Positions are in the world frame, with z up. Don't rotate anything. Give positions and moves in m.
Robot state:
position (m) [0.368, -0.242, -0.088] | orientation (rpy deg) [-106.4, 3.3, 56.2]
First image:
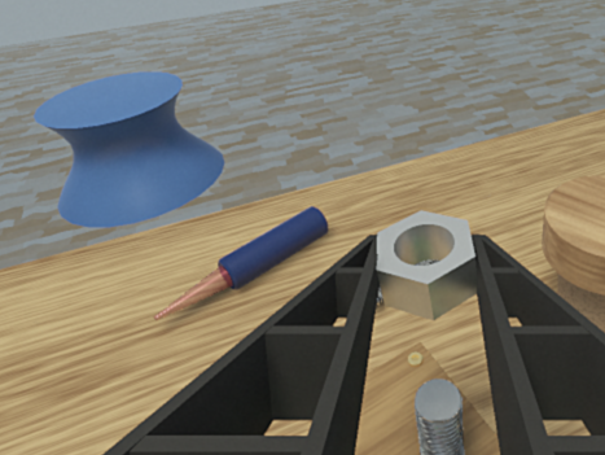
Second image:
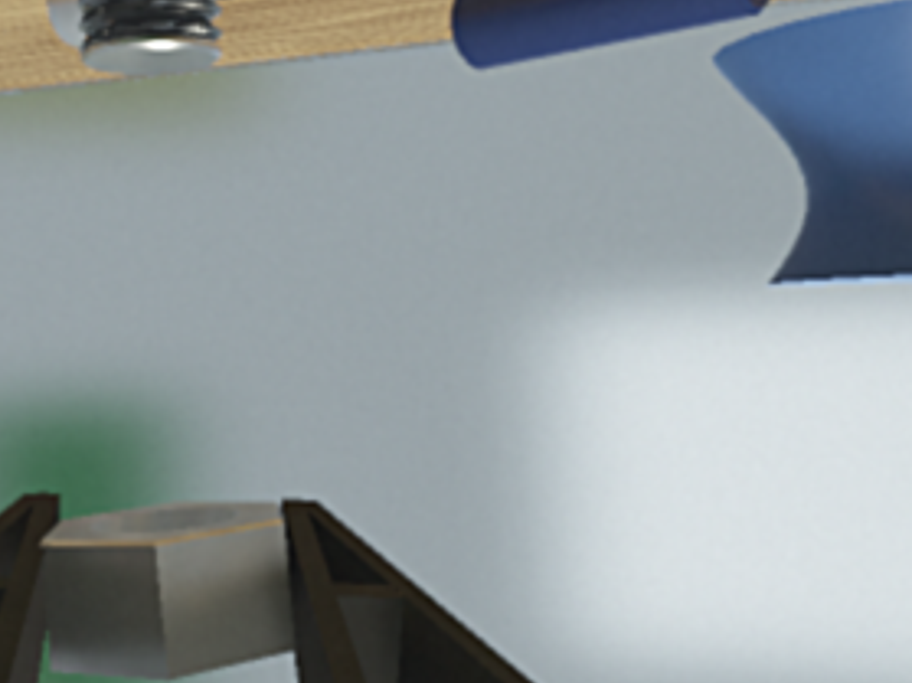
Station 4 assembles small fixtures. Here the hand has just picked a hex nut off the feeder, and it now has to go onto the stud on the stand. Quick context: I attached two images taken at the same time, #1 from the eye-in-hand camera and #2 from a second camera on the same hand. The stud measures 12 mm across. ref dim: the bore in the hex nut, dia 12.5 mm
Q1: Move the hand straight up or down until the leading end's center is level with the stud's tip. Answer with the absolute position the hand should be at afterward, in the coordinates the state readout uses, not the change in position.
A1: [0.368, -0.242, -0.126]
